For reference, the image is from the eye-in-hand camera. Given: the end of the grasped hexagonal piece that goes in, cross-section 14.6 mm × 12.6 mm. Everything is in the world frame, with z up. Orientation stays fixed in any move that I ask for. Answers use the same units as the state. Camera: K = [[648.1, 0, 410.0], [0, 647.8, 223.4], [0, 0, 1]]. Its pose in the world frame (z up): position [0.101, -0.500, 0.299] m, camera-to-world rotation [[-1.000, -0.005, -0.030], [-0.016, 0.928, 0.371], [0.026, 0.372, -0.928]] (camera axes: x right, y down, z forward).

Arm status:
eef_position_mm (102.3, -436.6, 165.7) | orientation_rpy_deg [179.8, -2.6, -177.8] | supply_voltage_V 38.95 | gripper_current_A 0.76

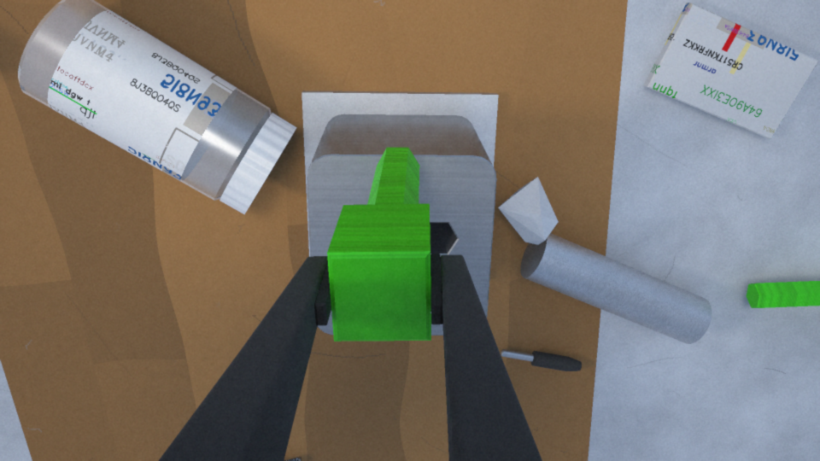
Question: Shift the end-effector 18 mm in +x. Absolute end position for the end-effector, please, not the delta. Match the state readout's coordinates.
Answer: (120.3, -436.6, 165.7)
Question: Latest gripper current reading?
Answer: 0.76 A
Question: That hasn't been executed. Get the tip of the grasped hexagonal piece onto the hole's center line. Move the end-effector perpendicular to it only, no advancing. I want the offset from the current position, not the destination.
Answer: (-15.7, 33.8, 0.0)
